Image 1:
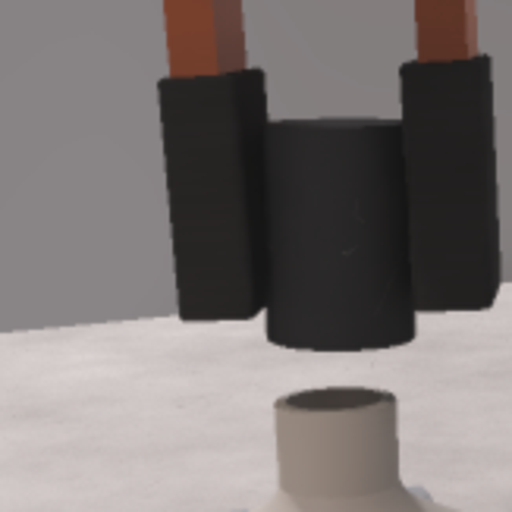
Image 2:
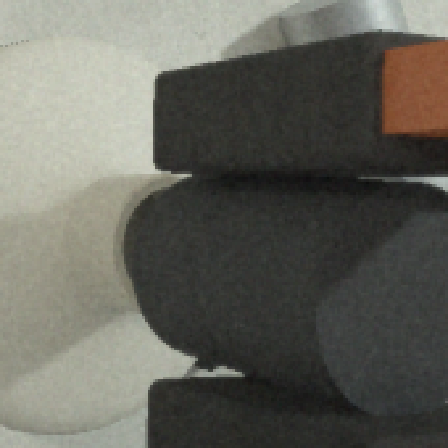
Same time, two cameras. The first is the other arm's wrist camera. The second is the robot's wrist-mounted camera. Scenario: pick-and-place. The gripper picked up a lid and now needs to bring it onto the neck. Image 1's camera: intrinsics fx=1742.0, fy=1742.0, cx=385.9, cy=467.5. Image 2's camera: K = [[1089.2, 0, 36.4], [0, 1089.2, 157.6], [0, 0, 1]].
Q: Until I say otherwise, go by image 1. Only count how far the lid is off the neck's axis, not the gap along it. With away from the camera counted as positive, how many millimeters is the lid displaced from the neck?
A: -1.0 mm
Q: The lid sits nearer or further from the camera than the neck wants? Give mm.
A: Nearer, 1.0 mm.
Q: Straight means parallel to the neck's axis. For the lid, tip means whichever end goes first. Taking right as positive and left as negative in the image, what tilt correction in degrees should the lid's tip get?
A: 2.0°
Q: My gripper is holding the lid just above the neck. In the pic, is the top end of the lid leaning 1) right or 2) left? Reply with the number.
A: 1
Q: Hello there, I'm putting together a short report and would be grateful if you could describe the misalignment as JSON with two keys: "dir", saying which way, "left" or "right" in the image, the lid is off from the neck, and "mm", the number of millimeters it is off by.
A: {"dir": "right", "mm": 1.3}
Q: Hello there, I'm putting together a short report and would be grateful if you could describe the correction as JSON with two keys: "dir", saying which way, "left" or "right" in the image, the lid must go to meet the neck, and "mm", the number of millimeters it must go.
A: {"dir": "left", "mm": 1.3}
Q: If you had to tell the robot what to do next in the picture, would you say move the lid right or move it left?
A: I'd say move it left.
